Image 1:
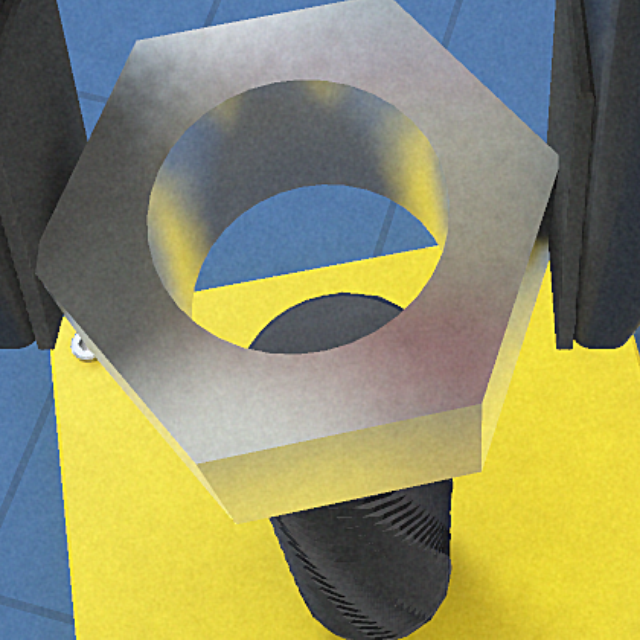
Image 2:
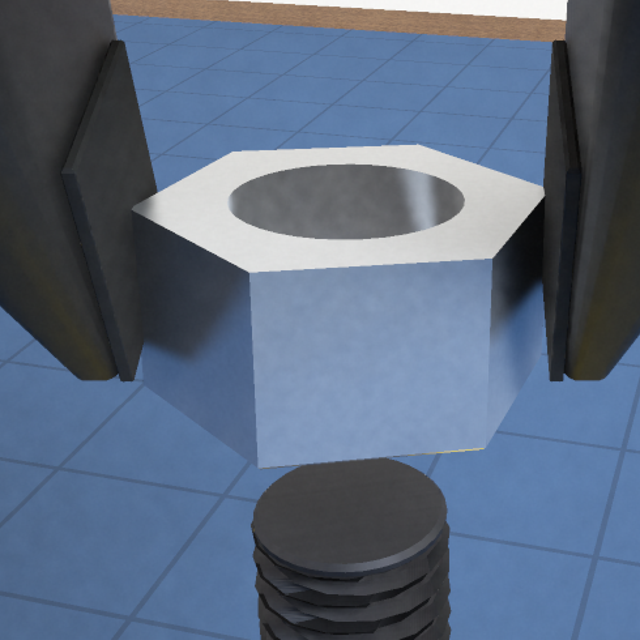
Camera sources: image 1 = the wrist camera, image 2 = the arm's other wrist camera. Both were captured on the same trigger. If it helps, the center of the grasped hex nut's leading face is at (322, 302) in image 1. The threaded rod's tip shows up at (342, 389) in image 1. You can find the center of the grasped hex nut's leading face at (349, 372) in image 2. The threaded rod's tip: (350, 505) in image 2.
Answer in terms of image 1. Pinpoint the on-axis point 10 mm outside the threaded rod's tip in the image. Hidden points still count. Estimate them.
(334, 346)
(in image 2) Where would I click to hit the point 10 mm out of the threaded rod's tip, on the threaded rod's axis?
(346, 419)
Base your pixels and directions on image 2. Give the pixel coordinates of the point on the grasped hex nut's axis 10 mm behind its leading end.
(348, 272)
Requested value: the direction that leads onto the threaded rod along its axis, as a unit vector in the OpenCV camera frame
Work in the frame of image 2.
[0.00, 0.91, 0.40]
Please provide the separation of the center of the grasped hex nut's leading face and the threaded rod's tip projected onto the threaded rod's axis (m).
0.016
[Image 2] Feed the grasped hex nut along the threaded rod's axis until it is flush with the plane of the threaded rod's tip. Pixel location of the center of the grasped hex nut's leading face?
(355, 513)
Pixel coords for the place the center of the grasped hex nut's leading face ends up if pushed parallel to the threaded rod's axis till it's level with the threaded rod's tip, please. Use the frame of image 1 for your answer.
(336, 375)
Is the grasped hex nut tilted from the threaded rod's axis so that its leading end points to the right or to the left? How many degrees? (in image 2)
1 deg left
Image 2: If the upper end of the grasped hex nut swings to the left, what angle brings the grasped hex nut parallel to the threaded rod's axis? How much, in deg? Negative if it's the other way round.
1
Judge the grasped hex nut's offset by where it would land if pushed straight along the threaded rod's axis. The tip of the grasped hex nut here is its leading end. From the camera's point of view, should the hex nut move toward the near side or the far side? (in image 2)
Toward the far side.
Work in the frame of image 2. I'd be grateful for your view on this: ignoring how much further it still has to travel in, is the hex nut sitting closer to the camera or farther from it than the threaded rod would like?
closer
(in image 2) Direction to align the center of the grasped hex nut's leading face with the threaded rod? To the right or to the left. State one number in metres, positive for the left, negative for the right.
0.000
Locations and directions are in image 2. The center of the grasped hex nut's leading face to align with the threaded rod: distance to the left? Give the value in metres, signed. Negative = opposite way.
0.000
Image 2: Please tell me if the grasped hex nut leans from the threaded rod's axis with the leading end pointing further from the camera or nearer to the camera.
Nearer
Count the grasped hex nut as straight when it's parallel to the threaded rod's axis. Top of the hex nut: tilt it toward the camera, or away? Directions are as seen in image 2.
Toward
